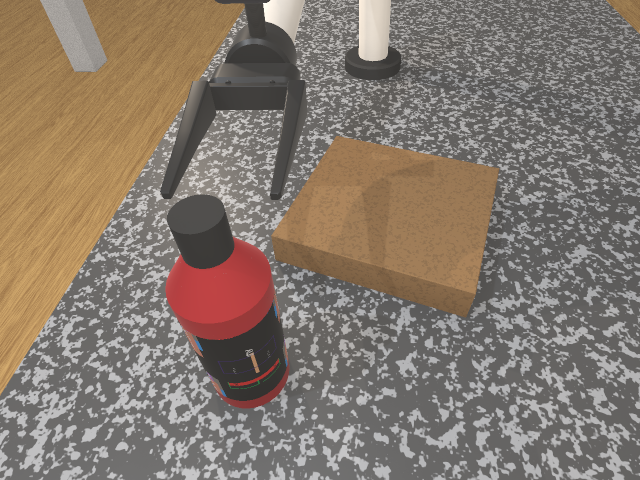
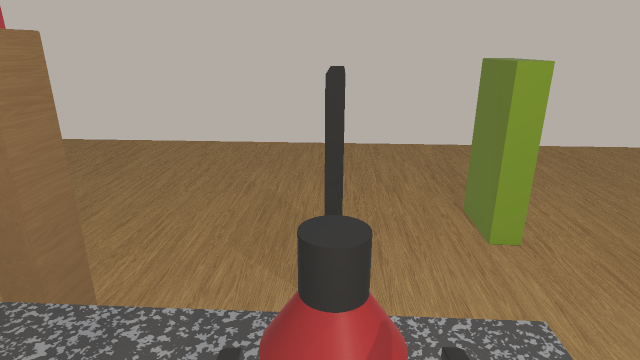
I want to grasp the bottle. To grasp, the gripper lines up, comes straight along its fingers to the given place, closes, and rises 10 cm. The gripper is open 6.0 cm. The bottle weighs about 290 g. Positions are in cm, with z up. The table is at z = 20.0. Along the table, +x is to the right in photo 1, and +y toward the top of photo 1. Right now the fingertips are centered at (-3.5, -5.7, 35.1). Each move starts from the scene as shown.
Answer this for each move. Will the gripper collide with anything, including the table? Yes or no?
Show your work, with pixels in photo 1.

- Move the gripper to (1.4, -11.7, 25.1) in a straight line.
Path of the gripper's tip: (220, 196) to (310, 366)
Height above the table: 15.1 cm to 5.1 cm
After 3.3 cm, a finger hits the bottle at (197, 246).
Answer: Yes

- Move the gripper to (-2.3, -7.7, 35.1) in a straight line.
Path of the gripper's tip: (220, 196) to (235, 219)
Height above the table: 15.1 cm to 15.1 cm
Nothing is in the way.
Answer: No

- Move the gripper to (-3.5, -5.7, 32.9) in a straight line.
Path of the gripper's tip: (220, 196) to (227, 222)
Height above the table: 15.1 cm to 12.9 cm
Nothing is in the way.
Answer: No

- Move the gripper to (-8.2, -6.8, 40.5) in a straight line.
Path of the gripper's tip: (220, 196) to (94, 129)
Height above the table: 15.1 cm to 20.5 cm
Nothing is in the way.
Answer: No
